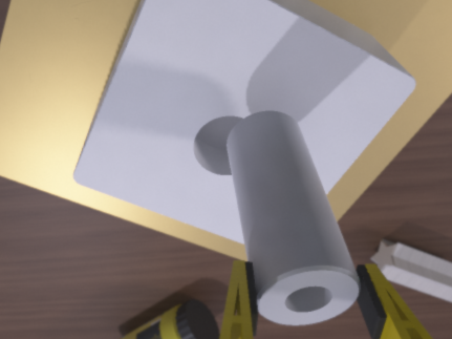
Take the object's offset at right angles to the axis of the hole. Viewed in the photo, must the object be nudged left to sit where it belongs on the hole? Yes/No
Yes
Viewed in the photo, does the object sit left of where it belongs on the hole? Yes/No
No
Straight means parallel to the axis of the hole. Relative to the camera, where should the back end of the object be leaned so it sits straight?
Toward the camera
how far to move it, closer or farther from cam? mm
farther, 9 mm
